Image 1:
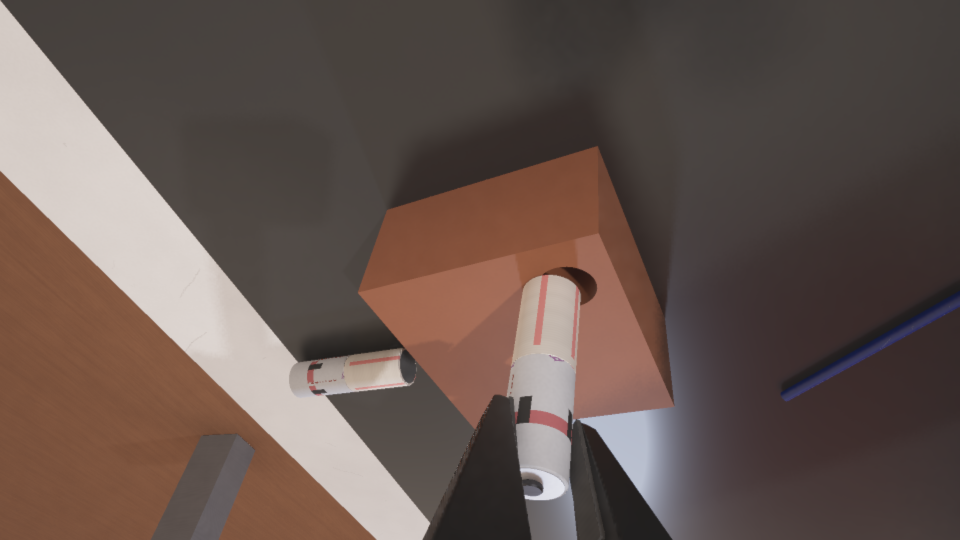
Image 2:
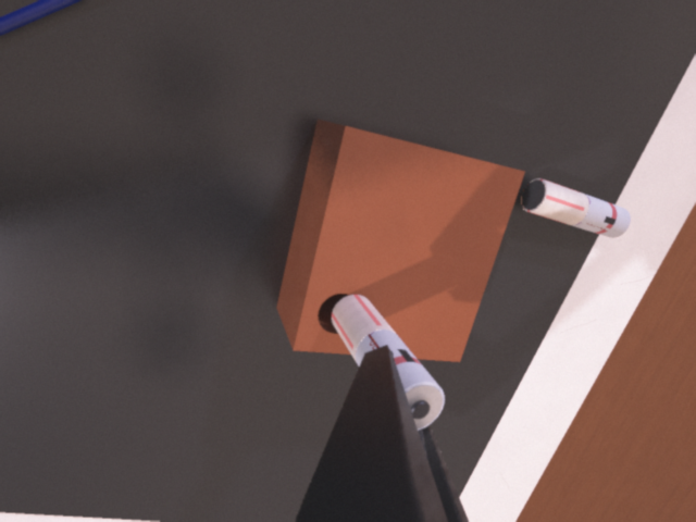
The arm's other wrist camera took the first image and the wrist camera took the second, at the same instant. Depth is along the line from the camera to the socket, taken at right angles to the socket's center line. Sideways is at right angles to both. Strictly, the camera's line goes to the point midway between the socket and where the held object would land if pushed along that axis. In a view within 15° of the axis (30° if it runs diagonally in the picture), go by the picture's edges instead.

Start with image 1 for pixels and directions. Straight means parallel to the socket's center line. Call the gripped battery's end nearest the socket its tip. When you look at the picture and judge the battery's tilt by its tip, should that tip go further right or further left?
The tip should go further left.
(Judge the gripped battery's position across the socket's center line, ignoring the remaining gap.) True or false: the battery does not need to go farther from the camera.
True
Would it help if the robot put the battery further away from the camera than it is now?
No
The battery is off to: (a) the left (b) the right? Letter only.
a
